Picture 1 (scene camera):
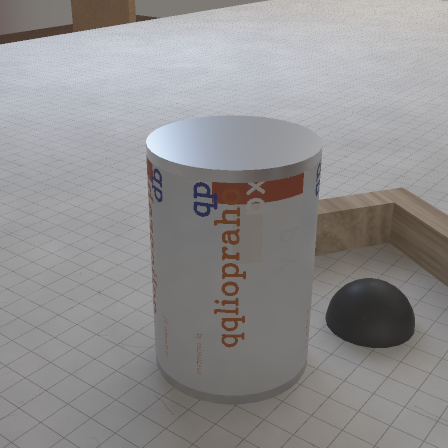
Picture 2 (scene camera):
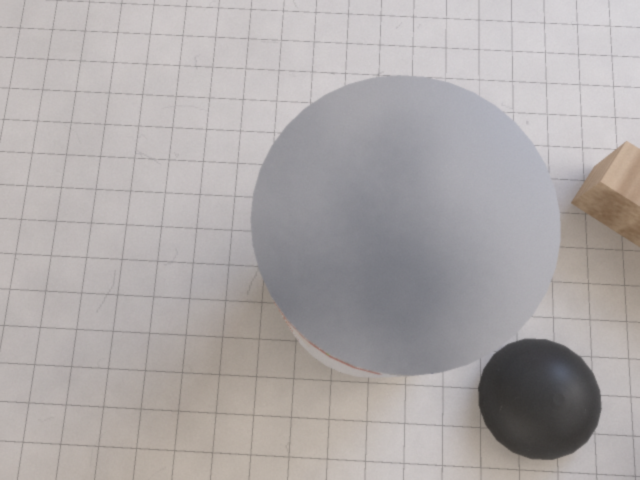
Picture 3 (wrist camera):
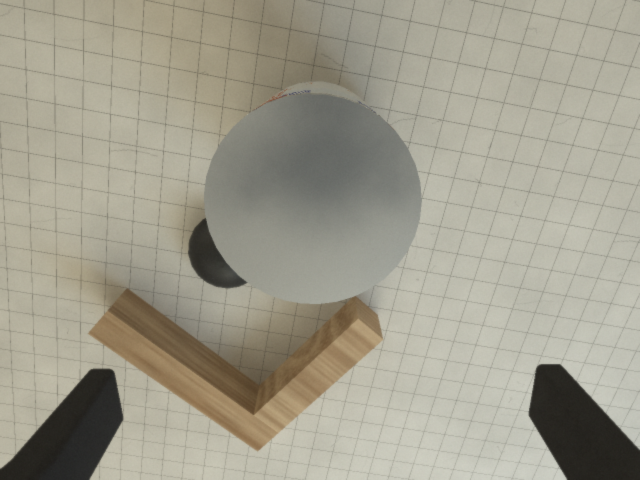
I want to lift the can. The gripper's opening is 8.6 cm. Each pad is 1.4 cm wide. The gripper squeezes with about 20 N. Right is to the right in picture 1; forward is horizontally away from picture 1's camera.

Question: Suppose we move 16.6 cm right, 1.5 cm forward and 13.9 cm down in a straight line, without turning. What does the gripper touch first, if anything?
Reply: Nothing
